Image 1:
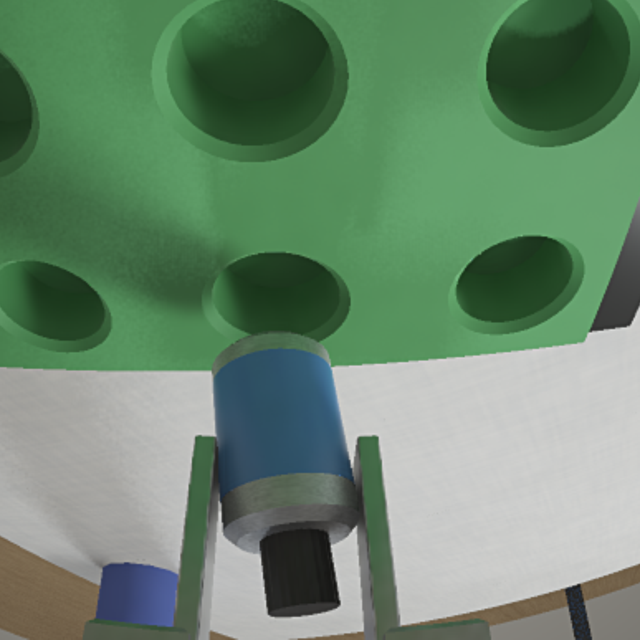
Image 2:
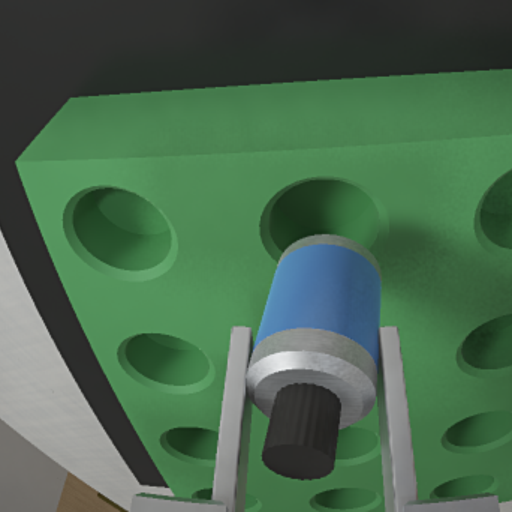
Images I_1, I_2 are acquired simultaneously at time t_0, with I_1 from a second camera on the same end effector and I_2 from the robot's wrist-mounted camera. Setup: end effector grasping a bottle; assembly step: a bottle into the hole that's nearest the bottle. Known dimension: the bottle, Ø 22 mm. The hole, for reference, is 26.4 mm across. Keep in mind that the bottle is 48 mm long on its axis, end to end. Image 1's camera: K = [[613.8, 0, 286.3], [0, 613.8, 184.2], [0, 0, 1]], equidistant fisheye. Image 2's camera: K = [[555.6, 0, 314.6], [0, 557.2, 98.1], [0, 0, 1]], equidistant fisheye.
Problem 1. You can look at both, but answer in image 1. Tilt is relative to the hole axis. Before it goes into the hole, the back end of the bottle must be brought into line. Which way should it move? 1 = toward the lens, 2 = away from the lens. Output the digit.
1
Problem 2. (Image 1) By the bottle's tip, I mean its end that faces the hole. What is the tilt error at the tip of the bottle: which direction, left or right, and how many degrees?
Left, 7°
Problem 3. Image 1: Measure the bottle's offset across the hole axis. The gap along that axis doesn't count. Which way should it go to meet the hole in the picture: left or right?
Right
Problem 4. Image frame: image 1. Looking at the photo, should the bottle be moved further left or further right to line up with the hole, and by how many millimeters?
Further right, 1 mm
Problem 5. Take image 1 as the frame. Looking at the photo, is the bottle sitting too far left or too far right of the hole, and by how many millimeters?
Too far left, 1 mm
